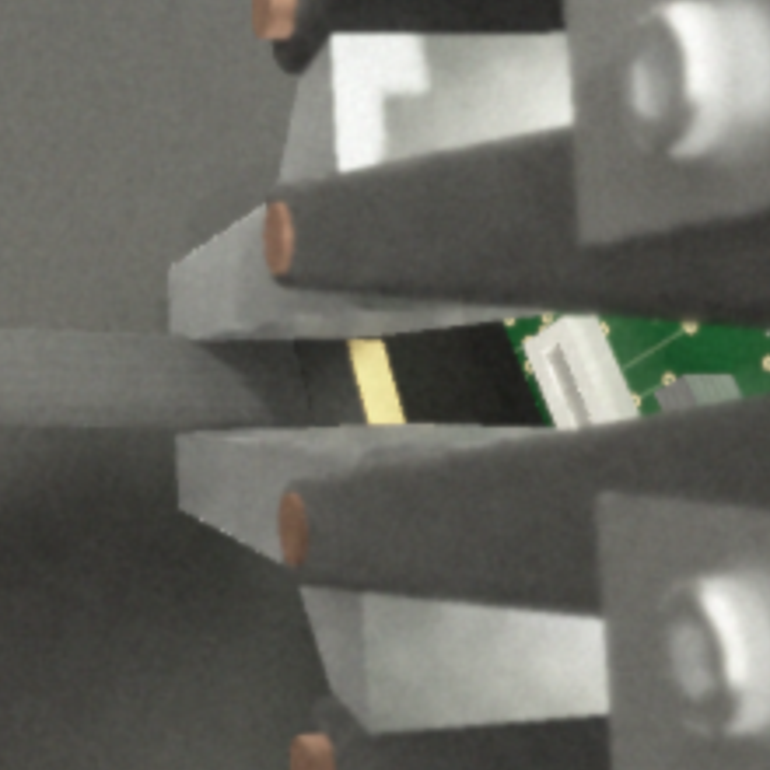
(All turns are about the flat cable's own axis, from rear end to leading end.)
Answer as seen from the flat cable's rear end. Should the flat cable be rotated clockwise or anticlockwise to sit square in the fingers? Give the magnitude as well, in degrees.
Clockwise, 23°
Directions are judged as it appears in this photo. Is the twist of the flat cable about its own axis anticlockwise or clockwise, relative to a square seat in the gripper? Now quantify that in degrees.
Anticlockwise, 23°
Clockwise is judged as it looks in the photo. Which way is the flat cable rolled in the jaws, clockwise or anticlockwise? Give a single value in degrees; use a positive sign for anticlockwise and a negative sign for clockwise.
23
